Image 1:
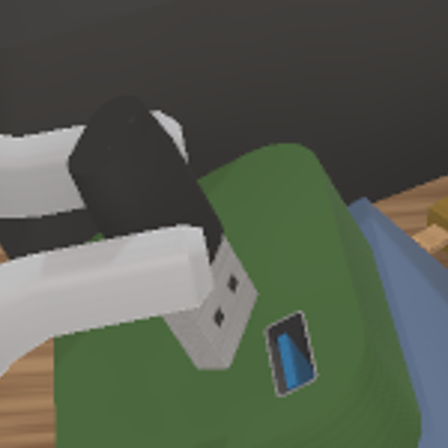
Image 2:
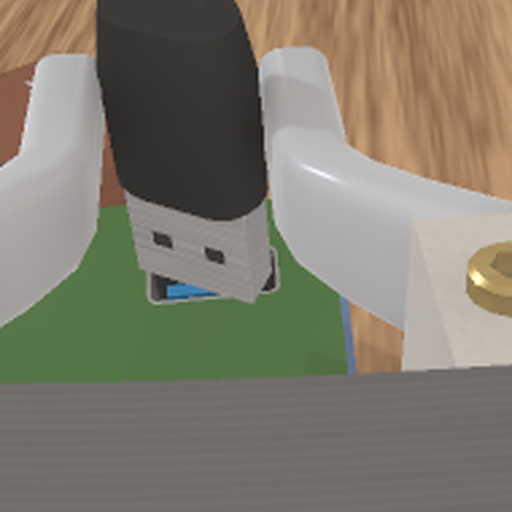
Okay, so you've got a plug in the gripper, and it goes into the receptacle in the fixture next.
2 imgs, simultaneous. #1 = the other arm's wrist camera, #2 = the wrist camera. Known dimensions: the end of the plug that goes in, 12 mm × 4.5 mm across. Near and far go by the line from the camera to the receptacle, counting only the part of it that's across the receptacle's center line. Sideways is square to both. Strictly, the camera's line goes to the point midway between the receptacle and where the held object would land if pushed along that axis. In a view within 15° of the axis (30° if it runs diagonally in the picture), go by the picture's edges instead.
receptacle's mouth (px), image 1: (290, 353)
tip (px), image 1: (228, 331)
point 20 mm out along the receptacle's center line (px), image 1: (209, 245)
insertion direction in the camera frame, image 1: [0.44, 0.57, 0.70]
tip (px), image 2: (205, 270)
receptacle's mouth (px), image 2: (212, 275)
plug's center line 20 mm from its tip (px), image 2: (183, 117)
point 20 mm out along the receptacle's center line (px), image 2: (186, 149)
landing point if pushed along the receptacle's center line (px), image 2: (214, 313)
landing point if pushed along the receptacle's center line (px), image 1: (258, 368)
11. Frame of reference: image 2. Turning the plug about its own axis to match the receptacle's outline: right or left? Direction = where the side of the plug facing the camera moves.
right
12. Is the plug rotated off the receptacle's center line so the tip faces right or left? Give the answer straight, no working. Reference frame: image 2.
left
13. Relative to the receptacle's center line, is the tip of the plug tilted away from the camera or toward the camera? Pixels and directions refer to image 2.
toward
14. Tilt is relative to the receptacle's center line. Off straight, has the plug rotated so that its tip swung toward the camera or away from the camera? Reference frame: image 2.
Toward the camera
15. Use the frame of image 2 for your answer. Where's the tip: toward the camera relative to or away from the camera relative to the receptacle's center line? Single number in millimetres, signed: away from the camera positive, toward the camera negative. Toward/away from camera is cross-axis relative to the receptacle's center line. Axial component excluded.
-4.6
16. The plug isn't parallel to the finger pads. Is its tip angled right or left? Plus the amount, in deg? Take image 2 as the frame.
5° right
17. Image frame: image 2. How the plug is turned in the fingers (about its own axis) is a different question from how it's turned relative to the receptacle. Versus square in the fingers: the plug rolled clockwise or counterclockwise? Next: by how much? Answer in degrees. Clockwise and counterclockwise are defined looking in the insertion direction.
28° clockwise
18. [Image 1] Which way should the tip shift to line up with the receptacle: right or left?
right
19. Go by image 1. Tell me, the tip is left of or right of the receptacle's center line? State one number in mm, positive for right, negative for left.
-4.4
